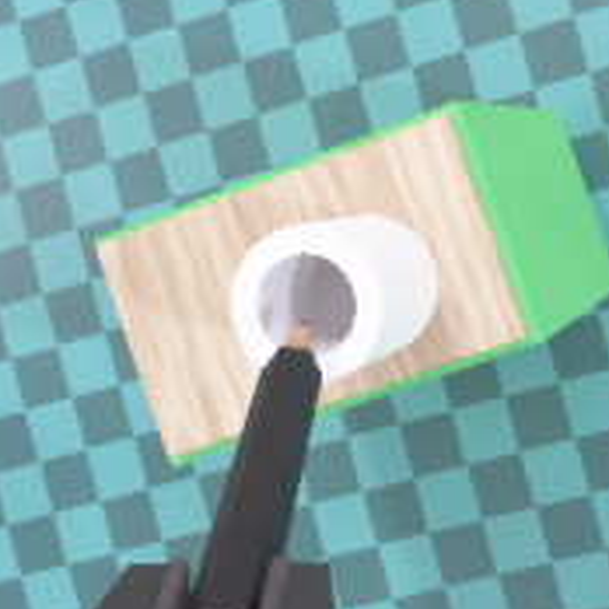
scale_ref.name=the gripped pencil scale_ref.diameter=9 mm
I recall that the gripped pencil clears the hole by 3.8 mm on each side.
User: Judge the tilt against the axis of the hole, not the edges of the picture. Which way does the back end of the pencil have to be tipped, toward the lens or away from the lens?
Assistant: Away from the lens
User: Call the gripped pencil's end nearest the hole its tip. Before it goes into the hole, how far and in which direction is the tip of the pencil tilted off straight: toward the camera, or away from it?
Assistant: 7° away from the camera
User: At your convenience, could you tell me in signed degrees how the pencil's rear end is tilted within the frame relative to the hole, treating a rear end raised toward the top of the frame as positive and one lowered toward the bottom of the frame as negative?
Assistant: -19°
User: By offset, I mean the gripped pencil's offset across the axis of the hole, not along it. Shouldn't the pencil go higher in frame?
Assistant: Yes
